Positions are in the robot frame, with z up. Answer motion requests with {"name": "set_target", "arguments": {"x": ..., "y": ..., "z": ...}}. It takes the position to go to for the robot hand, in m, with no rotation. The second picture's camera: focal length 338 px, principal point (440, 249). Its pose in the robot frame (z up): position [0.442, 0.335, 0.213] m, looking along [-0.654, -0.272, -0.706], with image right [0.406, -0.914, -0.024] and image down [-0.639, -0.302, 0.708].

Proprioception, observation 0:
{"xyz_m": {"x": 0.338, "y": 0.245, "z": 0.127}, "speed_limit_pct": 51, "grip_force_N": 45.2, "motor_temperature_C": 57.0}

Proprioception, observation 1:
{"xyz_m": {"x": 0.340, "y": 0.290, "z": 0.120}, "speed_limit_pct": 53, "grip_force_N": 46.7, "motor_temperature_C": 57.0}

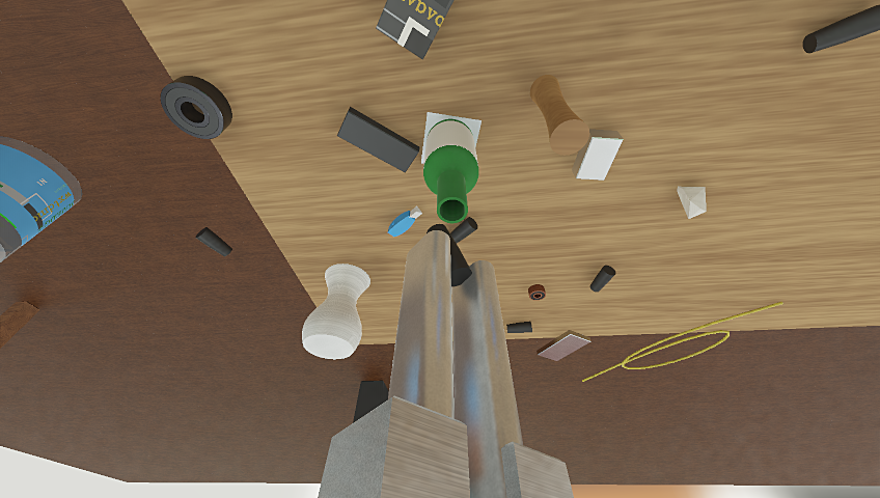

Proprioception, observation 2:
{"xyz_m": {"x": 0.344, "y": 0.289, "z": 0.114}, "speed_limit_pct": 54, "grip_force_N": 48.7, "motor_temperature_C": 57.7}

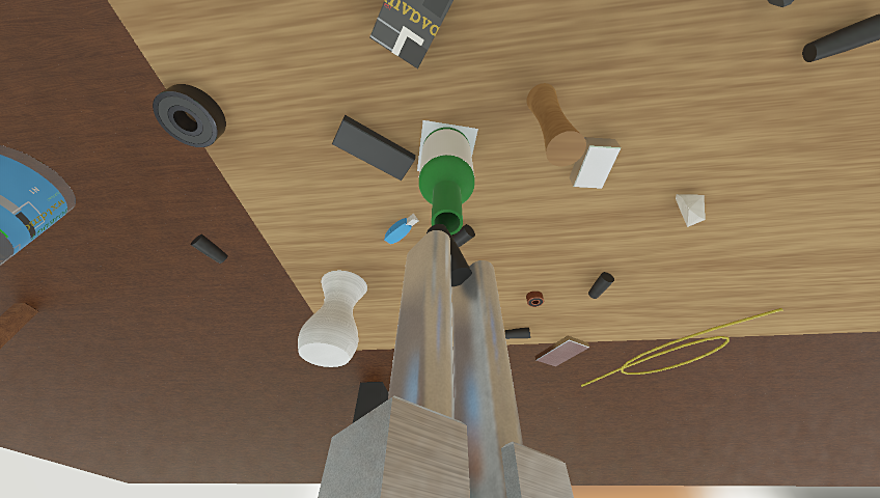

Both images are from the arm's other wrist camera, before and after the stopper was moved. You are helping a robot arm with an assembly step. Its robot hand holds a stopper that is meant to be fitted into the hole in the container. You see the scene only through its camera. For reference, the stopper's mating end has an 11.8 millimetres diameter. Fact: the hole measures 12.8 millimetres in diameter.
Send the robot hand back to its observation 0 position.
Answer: {"name": "set_target", "arguments": {"x": 0.338, "y": 0.245, "z": 0.127}}

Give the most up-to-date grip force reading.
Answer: 48.7 N
